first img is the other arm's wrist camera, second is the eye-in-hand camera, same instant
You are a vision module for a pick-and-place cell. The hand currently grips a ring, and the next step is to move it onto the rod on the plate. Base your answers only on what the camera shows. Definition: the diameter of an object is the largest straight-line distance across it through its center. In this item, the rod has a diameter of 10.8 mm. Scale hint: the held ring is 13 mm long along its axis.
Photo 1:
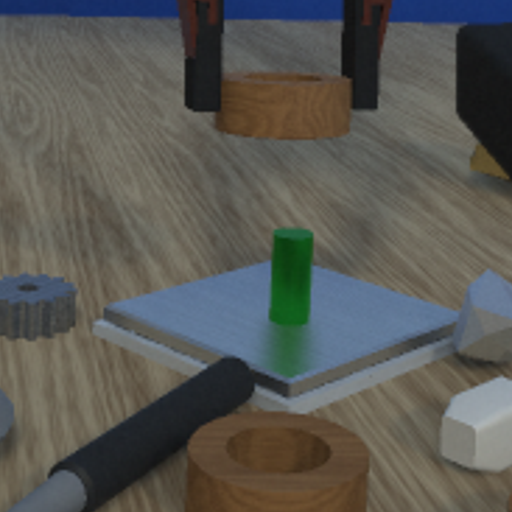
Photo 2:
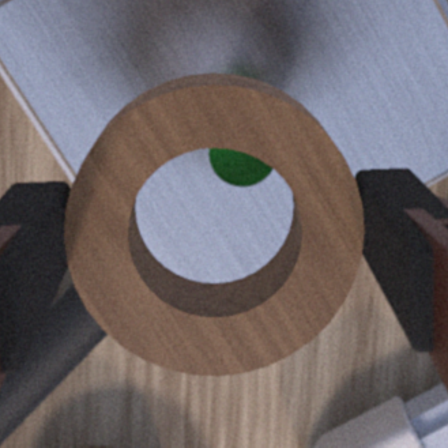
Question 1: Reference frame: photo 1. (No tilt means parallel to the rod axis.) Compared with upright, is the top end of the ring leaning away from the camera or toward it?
away
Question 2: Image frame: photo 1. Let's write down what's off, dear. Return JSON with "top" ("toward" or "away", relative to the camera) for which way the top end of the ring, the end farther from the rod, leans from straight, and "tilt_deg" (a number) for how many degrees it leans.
{"top": "away", "tilt_deg": 3}
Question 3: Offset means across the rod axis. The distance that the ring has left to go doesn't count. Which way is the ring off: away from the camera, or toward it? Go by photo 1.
toward
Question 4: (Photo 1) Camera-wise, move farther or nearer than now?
Farther
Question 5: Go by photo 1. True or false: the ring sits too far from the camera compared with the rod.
False
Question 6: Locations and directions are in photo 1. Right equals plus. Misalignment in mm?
-4.3 mm
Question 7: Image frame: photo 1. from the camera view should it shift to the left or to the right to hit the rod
to the right
